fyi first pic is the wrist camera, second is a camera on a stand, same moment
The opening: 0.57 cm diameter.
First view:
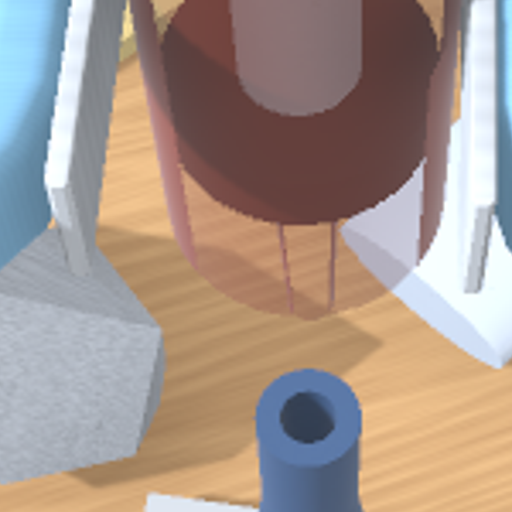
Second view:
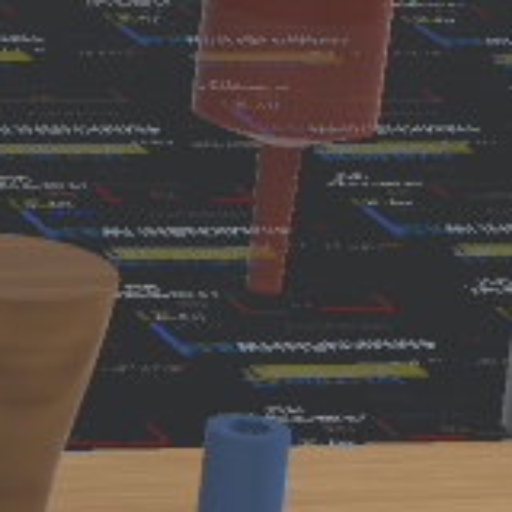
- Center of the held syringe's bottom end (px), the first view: x=311, y=300
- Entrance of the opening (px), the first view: x=308, y=417
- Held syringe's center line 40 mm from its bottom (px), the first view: x=299, y=67
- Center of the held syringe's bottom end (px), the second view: x=263, y=287
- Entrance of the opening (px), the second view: x=248, y=427
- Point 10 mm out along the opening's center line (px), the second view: x=257, y=349
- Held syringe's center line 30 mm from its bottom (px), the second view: x=292, y=45
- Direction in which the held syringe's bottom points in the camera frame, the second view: [-0.11, 0.93, 0.36]
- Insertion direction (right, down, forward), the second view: [-0.09, 0.92, 0.39]
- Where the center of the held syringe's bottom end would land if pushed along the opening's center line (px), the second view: x=246, y=435
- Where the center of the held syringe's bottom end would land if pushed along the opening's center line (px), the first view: x=312, y=383

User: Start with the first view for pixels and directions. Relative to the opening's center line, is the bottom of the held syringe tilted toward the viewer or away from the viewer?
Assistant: Away

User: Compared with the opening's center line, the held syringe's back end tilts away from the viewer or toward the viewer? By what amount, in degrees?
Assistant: Toward, 2°

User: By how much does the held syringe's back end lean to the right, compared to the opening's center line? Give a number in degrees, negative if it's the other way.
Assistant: -1

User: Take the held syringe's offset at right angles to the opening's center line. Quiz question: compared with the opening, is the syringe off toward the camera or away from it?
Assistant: Away from it

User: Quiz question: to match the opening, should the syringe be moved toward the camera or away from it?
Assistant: Toward it

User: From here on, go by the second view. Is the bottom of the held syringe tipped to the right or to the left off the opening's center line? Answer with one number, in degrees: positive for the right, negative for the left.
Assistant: -1
